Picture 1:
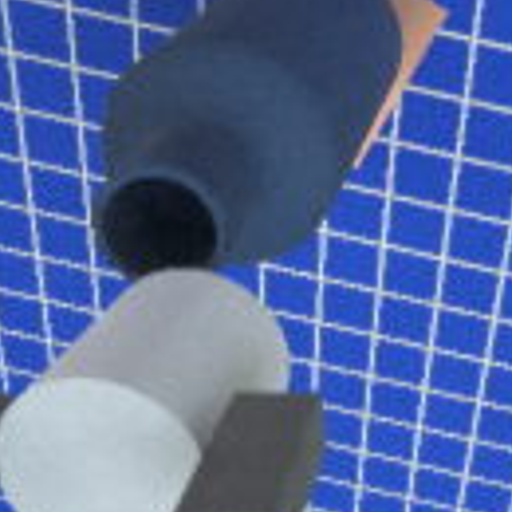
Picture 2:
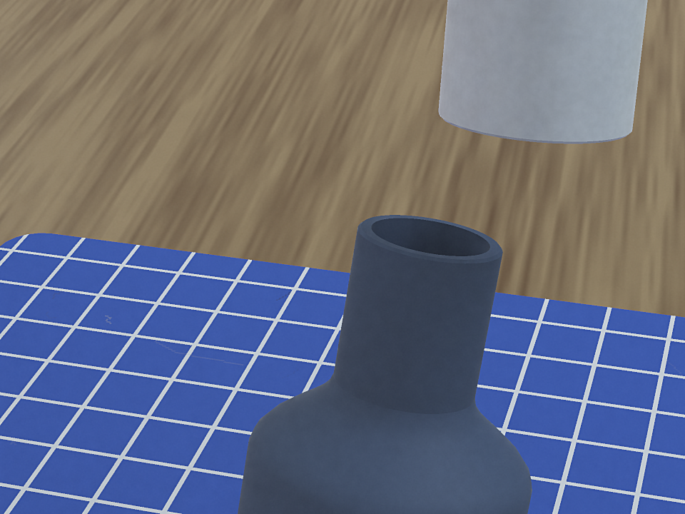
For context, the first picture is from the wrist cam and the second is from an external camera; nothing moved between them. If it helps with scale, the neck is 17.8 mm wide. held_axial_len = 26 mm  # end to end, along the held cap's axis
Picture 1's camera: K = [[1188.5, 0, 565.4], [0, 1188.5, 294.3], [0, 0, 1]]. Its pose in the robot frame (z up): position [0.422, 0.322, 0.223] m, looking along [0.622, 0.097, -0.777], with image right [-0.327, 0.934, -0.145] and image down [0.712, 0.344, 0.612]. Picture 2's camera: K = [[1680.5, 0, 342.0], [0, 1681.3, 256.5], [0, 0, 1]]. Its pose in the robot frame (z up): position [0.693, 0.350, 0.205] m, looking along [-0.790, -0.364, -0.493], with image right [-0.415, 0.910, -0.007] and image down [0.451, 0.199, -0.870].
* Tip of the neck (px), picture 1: [159, 230]
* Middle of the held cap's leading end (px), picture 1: [199, 352]
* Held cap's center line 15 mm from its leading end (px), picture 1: [148, 417]
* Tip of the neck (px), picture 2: [430, 236]
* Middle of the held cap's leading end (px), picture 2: [534, 122]
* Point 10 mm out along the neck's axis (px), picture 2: [444, 156]
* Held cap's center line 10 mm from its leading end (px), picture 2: [543, 33]
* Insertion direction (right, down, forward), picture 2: [-0.15, 0.95, 0.29]
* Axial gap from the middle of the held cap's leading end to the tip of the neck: 18 mm
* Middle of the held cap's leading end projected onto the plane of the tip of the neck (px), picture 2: [506, 269]
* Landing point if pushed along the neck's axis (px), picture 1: [237, 290]

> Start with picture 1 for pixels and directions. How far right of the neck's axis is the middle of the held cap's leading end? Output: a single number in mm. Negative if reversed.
9

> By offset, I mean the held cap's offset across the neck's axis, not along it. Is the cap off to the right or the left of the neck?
It's off to the right.

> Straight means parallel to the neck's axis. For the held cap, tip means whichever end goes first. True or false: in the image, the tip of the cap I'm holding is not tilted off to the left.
True

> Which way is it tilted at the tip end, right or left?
right

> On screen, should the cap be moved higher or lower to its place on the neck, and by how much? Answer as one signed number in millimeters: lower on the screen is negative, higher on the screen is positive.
+8 mm
